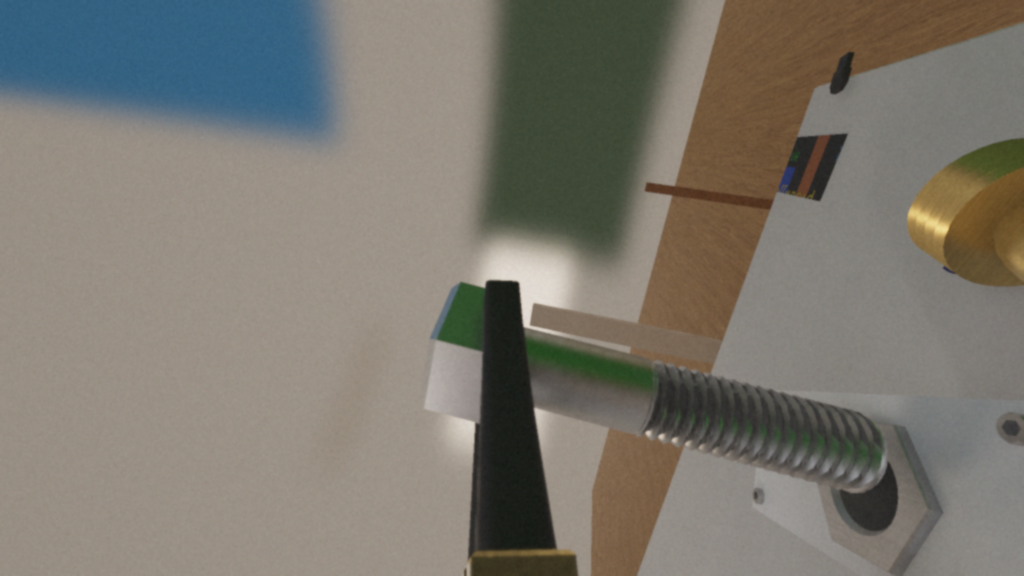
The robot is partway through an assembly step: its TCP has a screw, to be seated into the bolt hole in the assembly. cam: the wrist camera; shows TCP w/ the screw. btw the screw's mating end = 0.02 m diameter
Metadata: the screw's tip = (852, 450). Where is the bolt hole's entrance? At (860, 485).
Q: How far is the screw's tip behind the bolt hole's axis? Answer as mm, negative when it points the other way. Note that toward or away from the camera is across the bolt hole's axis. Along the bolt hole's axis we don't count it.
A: -11
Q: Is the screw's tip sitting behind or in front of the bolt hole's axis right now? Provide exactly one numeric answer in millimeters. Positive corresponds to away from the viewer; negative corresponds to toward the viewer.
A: -11
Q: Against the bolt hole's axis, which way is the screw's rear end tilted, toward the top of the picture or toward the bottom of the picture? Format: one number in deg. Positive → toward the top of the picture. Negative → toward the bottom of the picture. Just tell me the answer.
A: 1
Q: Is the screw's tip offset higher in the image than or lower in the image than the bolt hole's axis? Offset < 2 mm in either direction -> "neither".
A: Higher
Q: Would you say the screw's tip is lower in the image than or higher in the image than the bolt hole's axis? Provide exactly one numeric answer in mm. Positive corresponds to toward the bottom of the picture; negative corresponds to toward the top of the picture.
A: -8
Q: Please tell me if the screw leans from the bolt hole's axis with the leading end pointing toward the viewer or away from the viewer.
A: Away
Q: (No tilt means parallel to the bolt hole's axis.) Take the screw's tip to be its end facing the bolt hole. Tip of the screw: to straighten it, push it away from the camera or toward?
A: Toward
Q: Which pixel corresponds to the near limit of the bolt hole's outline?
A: (893, 495)
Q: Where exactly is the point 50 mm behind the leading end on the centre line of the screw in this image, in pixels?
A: (652, 398)
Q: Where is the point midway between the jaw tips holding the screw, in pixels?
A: (494, 333)
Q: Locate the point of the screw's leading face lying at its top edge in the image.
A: (854, 413)
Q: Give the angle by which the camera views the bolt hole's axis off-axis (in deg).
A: 56°
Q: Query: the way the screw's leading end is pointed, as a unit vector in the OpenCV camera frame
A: [0.97, 0.24, -0.06]
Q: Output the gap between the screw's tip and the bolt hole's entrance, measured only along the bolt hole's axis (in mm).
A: 9 mm
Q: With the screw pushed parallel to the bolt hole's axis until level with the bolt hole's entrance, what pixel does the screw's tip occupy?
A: (895, 460)
